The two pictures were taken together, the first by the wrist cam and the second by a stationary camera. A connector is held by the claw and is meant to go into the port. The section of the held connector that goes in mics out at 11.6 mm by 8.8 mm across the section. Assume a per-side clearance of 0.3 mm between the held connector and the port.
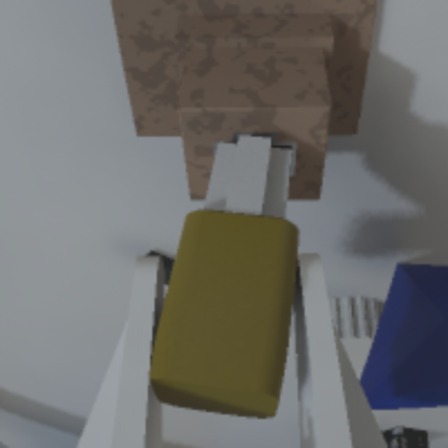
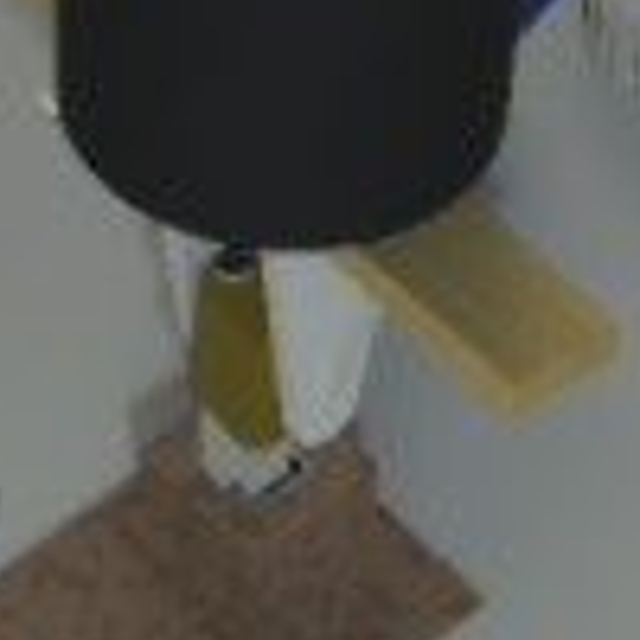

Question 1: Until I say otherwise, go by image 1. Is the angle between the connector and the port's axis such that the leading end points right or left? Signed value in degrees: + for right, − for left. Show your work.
Leading end at (254,158)
30 mm back along its center line: (226,330)
If it were straight, that would be at (254,330)
The difference has a component of 28.2 px left
At about 7.85 px/mm, that's 28.2 / 7.85 = 3.6 mm
Its back end leans asin(3.6 / 30) = 7° that way, so its leading end points right
Answer: 7
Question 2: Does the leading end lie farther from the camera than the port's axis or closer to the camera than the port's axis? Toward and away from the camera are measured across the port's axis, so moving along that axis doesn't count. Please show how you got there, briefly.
Image 1: leading end at (254,158), port at (255,160)
Image 2: leading end at (242,456), port at (258,455)
Let g be the gap along the axis, d the offset away from image 1's camera, and s the offset to the right in image 1
s ≈ 0.0 mm
In image 1 it looks -0.2 mm out along the axis: 0.74 g + 0.67 d = -0.2
In image 2 it looks -2.3 mm across the axis (right is positive): 0.77 d - 0.64 s = -2.3
Solving: g = 2.4 mm, d = -3.0 mm
Answer: Closer
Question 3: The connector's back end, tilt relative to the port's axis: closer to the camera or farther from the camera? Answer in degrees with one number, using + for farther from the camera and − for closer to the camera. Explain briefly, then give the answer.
If it were straight, the connector would be seen about 48° from end-on
It's seen about 49° from end-on
Its back end leans 49 - 48 = 1° farther from the camera, so its leading end points closer to the camera
Answer: 1
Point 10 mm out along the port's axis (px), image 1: (255,207)
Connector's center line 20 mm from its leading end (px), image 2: (253,376)
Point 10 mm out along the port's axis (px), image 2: (257,411)
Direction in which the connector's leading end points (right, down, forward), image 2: [-0.08, 0.41, 0.91]
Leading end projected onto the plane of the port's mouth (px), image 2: (242,467)
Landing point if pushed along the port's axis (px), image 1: (254,147)
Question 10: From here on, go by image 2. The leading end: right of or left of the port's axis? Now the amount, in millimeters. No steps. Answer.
2.3 mm left
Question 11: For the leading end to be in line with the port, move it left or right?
Right
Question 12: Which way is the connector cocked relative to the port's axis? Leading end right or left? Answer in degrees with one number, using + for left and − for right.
5
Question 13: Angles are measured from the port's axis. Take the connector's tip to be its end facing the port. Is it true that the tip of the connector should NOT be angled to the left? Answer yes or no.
yes
